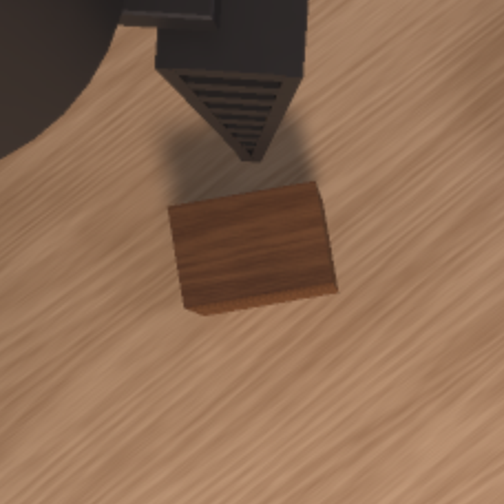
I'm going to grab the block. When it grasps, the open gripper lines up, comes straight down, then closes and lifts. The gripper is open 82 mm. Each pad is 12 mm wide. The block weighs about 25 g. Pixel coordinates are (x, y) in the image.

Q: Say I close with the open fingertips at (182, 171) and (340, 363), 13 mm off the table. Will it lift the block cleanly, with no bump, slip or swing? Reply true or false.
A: true
